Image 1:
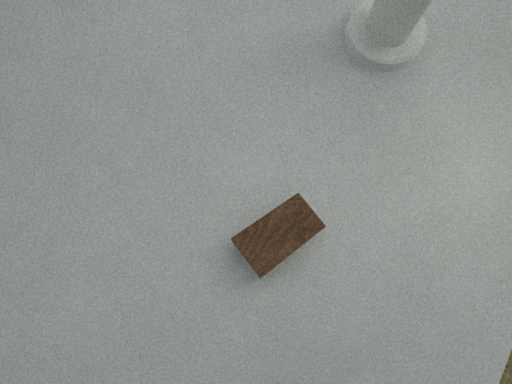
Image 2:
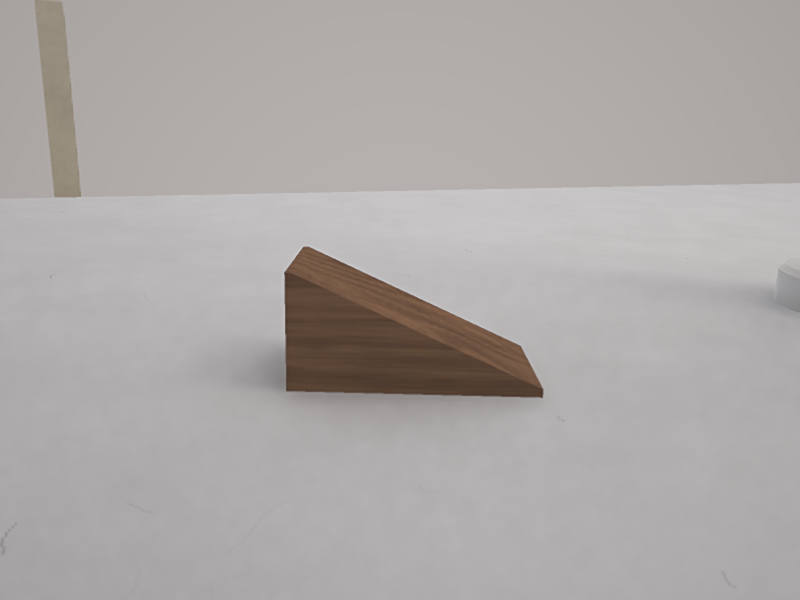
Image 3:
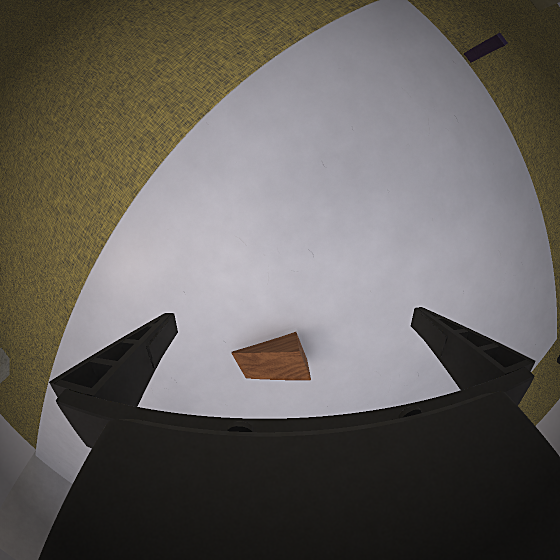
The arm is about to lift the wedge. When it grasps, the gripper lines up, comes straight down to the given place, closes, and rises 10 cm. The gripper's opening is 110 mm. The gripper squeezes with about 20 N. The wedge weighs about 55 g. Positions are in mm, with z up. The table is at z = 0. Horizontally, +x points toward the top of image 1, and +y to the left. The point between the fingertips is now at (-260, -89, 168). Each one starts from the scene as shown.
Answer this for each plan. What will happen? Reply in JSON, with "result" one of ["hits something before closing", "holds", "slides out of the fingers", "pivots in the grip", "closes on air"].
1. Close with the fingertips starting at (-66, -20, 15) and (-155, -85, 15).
{"result": "holds"}
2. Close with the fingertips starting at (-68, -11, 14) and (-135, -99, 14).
{"result": "holds"}
